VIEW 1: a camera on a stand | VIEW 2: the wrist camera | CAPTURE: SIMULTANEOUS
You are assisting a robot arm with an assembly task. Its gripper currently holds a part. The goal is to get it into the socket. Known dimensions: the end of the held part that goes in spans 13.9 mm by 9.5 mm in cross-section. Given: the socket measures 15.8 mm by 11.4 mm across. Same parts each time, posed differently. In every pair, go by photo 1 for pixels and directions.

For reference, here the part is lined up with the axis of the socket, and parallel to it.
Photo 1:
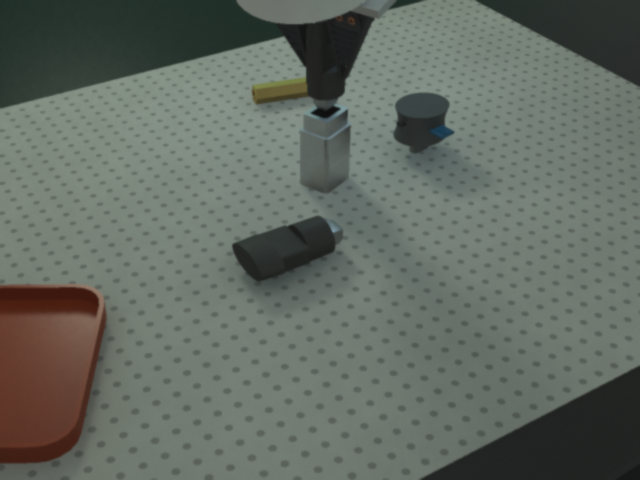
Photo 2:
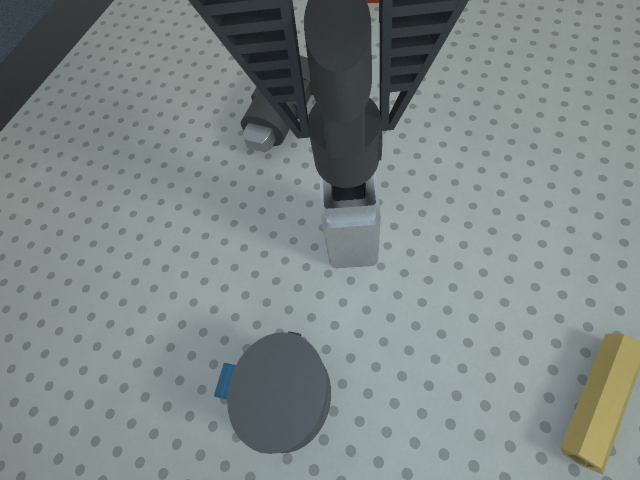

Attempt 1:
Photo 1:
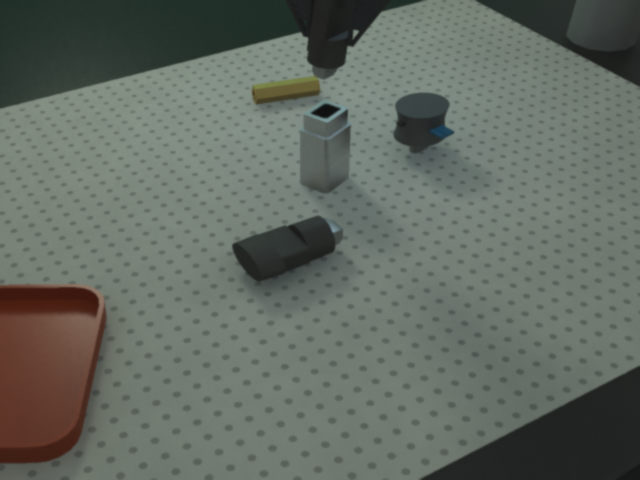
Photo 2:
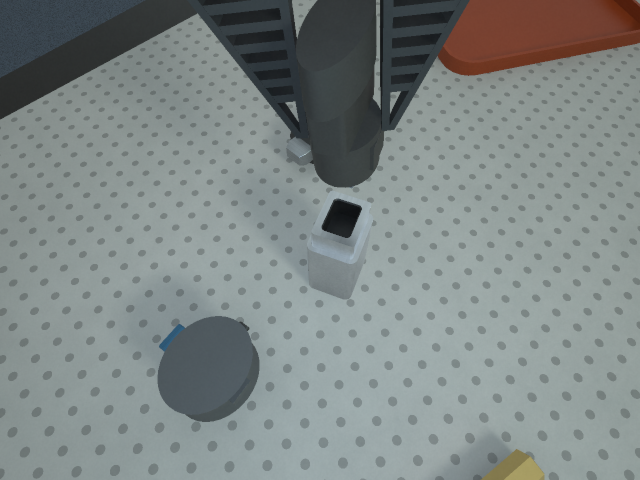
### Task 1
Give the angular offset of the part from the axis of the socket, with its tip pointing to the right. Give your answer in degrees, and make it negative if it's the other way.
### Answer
-7
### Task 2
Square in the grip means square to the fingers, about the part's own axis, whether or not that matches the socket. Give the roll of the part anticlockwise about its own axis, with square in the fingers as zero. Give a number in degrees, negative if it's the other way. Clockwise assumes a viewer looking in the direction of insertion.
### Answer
-22
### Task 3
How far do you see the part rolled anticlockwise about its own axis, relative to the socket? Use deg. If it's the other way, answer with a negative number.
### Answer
0
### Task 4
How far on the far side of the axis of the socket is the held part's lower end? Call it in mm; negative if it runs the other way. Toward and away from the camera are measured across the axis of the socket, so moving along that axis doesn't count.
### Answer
-2.0
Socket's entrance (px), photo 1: (325, 110)
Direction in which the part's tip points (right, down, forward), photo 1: [-0.13, 0.82, 0.56]
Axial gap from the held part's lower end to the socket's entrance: 24.6 mm

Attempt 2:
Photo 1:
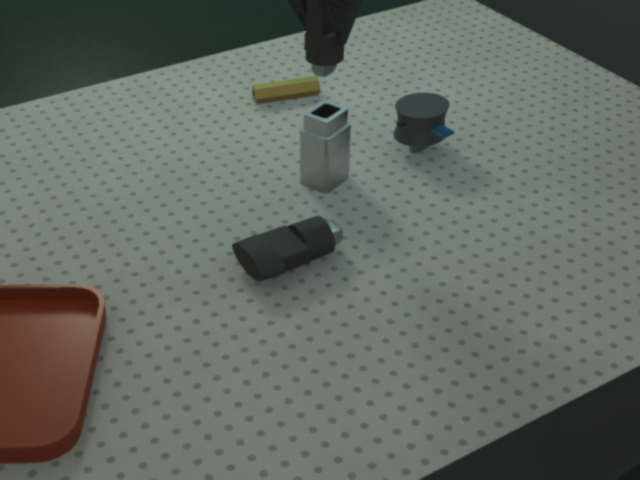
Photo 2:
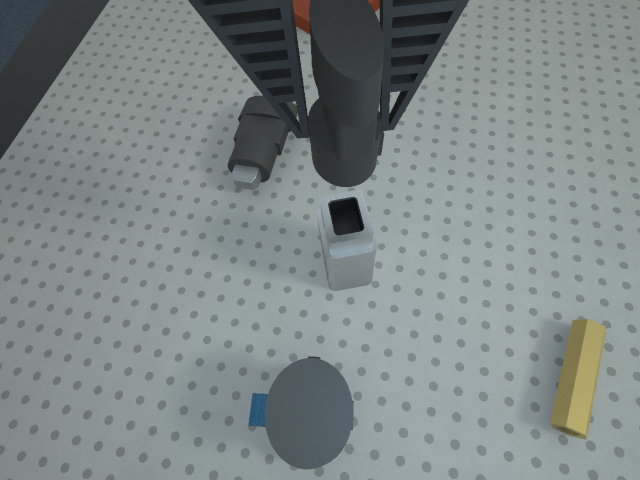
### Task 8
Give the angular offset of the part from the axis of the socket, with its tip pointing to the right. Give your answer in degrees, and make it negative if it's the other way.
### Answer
-2
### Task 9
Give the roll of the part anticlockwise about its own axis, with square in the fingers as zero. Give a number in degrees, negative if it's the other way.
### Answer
+11
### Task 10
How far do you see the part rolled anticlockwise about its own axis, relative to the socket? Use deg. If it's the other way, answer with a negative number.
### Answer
+2
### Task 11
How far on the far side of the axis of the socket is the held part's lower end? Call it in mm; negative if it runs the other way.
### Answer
-2.2
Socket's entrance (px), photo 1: (325, 110)
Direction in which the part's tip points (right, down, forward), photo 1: [-0.04, 0.84, 0.55]
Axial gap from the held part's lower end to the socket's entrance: 26.2 mm

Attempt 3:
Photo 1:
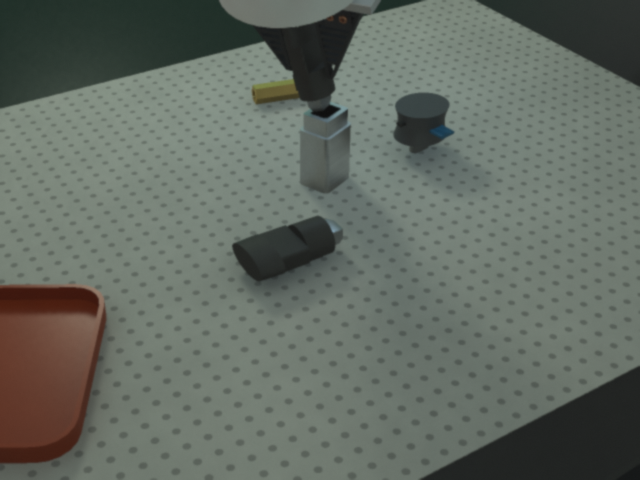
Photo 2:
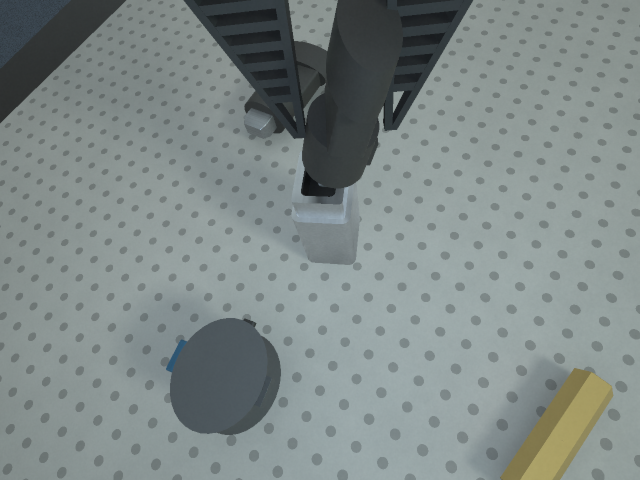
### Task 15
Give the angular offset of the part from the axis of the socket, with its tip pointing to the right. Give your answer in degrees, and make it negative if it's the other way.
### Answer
+14
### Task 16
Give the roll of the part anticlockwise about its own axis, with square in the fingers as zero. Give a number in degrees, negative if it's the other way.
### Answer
0
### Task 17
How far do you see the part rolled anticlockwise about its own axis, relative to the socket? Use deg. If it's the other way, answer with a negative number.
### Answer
+9
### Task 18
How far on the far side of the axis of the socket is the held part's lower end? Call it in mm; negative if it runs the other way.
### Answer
+2.1
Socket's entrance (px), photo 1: (325, 110)
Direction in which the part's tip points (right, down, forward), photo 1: [0.23, 0.85, 0.48]
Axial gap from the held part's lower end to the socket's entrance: 1.1 mm
